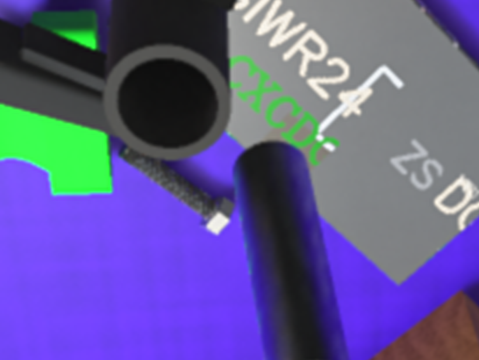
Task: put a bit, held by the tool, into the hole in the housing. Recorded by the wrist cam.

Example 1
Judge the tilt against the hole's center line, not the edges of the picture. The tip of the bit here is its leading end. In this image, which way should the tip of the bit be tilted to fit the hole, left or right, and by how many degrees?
Right, 5 degrees
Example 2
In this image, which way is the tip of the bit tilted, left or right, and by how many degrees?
Left, 5 degrees
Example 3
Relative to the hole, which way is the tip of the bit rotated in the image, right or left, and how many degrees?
Left, 5 degrees
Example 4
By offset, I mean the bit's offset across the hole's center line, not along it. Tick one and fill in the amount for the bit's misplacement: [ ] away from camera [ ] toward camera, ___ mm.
Away from camera, 8.2 mm
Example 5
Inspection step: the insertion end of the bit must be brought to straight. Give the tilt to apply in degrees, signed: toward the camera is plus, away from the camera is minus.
-9°
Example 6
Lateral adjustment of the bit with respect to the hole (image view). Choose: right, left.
Left
